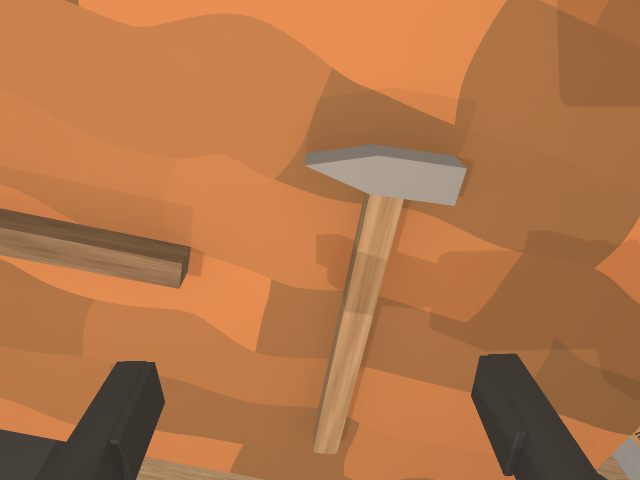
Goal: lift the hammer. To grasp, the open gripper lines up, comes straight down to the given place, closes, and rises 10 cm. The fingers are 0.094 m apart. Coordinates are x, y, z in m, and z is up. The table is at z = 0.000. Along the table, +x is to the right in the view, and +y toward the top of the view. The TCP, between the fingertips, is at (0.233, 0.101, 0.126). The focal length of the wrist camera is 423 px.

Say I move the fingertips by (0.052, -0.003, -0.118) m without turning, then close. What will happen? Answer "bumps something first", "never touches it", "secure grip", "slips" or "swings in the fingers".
secure grip

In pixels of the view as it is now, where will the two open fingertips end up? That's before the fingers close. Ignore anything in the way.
(325, 220) and (495, 217)

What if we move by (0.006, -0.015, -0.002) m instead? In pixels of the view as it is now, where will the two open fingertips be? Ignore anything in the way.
(189, 410) and (482, 404)

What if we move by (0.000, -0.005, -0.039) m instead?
(194, 313) and (438, 309)

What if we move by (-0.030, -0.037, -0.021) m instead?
(116, 410) and (361, 405)
